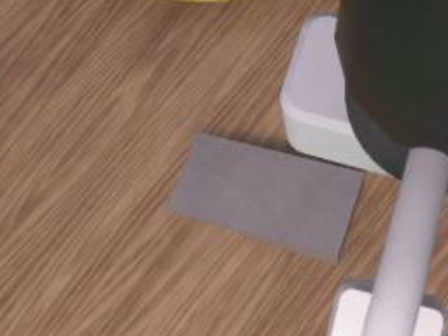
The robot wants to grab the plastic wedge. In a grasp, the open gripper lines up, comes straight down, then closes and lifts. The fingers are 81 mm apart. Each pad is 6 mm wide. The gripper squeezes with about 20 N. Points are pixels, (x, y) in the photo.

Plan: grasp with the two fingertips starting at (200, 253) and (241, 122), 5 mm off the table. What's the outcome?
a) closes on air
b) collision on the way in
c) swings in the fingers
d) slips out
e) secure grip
e
